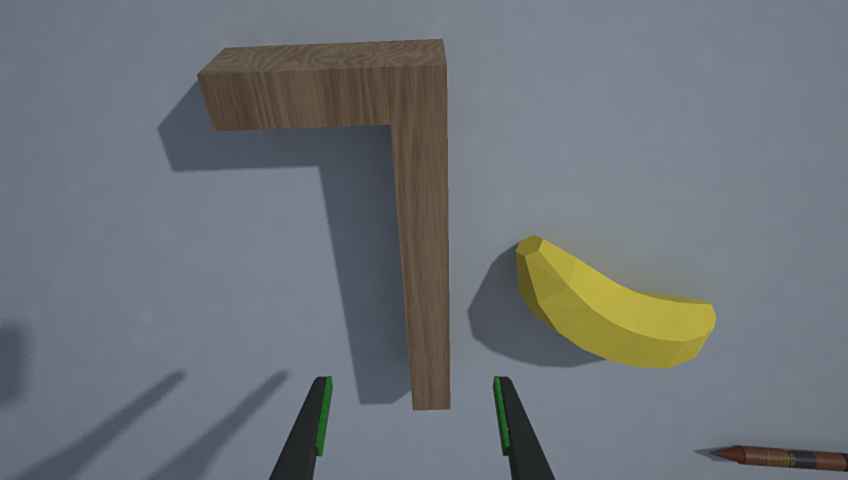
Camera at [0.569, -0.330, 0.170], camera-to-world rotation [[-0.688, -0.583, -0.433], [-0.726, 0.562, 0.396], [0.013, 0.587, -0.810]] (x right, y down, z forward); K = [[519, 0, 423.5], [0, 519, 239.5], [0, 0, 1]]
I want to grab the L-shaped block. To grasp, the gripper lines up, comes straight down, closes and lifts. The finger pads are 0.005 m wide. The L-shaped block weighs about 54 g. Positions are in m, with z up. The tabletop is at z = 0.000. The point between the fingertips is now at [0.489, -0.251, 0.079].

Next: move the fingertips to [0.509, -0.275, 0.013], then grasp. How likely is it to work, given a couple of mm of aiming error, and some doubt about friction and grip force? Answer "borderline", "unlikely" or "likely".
likely
